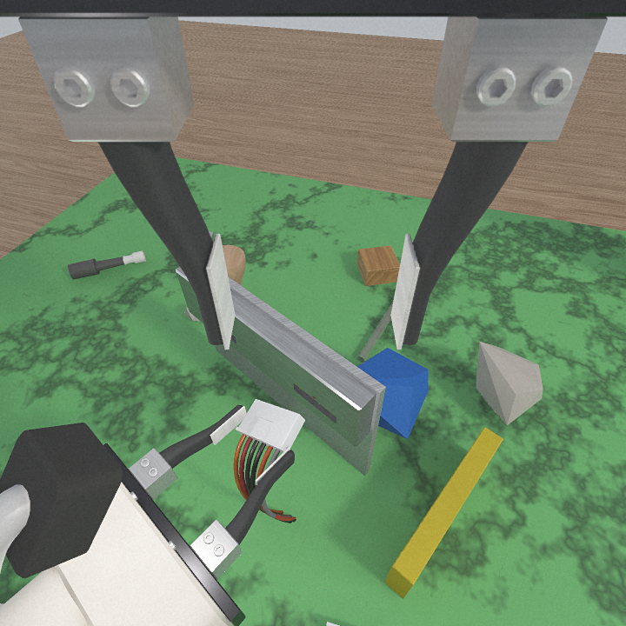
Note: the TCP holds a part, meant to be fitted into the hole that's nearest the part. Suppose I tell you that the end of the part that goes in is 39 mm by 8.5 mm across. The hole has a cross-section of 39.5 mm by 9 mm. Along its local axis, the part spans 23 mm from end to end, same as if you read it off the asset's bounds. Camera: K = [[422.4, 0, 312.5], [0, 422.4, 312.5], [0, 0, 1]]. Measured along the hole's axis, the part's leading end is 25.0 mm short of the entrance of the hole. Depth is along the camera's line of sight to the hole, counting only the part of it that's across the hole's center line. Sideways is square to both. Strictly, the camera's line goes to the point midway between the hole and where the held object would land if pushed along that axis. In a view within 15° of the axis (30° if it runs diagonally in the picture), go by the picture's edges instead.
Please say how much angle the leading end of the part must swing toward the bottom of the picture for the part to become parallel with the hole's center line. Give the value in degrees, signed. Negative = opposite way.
18
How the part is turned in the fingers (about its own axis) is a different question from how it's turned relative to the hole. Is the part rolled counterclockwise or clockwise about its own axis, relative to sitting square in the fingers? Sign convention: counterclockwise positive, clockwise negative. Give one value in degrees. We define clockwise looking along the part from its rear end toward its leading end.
21
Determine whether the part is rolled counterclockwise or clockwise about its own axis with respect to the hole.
Counterclockwise
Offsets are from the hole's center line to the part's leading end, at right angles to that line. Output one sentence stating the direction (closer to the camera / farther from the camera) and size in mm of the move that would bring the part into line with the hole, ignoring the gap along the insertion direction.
Move it 13.0 mm farther from the camera.
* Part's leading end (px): (279, 408)
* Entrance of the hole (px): (314, 403)
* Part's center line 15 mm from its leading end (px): (267, 430)
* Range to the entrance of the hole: 29.4 cm
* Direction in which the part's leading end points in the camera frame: [0.46, -0.78, 0.42]
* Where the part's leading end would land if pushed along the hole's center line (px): (306, 383)
